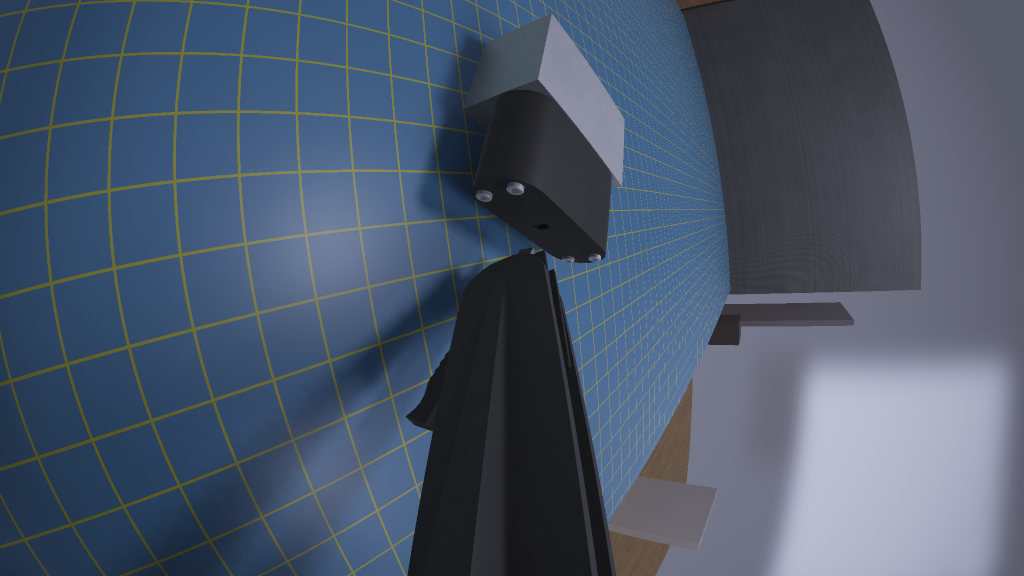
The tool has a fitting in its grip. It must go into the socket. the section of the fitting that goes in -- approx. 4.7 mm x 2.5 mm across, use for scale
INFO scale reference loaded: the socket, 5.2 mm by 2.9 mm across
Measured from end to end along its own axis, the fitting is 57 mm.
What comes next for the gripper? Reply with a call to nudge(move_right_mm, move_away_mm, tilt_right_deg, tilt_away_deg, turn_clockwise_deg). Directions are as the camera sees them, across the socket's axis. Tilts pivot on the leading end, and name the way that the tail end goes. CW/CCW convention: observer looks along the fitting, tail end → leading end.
nudge(2.5, -1.8, 16, 25, 1)
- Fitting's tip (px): (528,251)
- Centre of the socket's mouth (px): (541,226)
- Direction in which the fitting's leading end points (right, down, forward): [0.42, -0.68, 0.60]
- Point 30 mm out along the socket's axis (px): (524,329)
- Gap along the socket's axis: 7.5 mm
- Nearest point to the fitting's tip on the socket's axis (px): (537,250)
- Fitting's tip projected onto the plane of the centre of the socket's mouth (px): (532,227)
